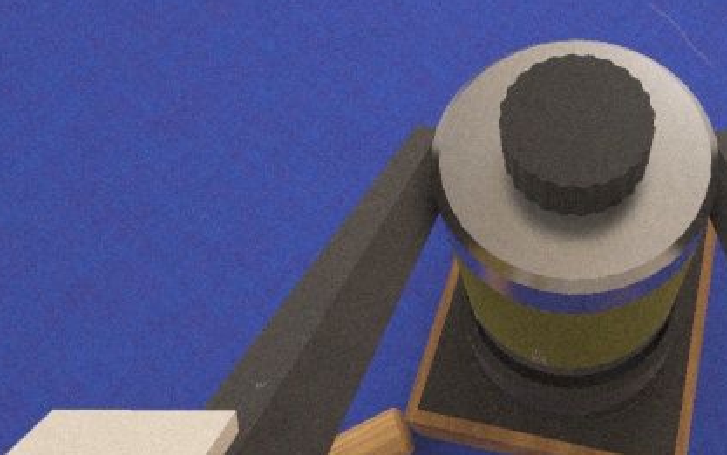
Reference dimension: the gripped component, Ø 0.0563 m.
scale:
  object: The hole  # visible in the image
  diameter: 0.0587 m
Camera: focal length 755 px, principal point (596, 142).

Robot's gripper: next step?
It's lined up and straight, so slide it straight in.
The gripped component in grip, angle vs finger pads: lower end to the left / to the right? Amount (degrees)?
0 degrees
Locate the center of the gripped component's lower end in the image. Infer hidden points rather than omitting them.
(572, 271)
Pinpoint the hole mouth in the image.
(572, 279)
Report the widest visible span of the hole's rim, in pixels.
210 px
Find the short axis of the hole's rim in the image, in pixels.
201 px
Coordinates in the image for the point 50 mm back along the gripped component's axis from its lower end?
(574, 190)
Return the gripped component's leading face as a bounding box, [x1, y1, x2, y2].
[475, 185, 668, 369]
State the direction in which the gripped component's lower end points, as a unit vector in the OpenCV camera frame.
[-0.04, 0.49, 0.87]
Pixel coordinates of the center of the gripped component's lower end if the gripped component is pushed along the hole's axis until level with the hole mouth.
(572, 279)
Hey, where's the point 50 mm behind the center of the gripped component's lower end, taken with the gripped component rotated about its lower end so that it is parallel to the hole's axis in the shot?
(573, 190)
